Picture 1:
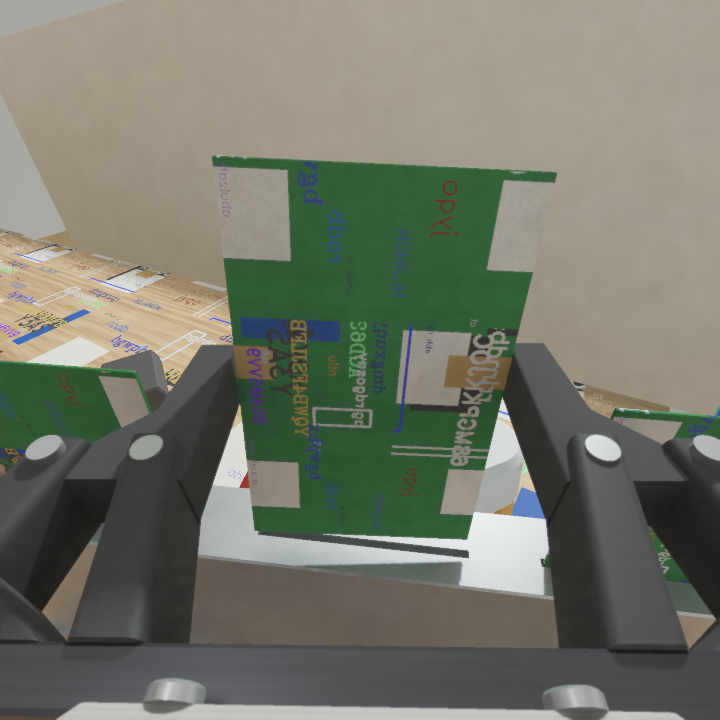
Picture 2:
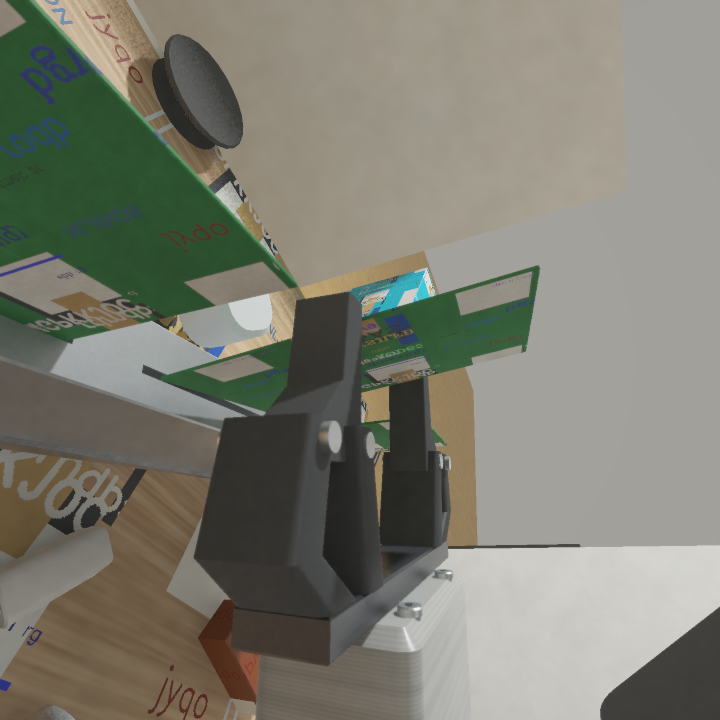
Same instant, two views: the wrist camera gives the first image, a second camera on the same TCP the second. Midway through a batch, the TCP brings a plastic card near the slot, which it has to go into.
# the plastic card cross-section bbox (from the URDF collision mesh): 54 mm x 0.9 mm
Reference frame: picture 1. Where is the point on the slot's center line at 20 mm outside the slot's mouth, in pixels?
(361, 494)

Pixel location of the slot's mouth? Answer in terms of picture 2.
(216, 399)

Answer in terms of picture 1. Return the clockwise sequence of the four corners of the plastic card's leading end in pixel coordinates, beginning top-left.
(260, 528), (461, 537), (461, 540), (260, 531)

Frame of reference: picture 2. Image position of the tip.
(228, 399)

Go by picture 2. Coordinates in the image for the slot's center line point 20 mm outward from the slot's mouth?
(275, 390)

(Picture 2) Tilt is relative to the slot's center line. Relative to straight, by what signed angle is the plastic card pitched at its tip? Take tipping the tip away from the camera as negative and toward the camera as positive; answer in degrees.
+3.8°

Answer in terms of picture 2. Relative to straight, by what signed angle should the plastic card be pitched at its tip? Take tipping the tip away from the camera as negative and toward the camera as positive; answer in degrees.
-3.8°

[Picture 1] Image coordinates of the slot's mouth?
(361, 542)

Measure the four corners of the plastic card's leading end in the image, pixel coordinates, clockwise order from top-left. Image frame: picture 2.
(164, 378), (271, 411), (271, 414), (164, 381)

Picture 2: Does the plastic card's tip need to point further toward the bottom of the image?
No

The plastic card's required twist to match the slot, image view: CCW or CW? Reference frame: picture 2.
CW

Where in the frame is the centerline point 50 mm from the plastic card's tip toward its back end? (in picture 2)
(390, 356)

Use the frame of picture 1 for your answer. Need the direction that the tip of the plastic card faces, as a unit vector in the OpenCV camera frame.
[-0.04, 0.87, 0.48]

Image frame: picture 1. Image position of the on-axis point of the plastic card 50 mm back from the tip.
(372, 363)

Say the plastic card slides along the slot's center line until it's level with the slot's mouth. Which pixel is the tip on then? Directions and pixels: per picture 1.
(361, 543)

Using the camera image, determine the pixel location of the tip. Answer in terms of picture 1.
(361, 534)

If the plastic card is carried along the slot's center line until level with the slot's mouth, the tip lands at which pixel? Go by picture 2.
(216, 401)

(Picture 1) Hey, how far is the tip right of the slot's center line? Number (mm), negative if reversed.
-0.1
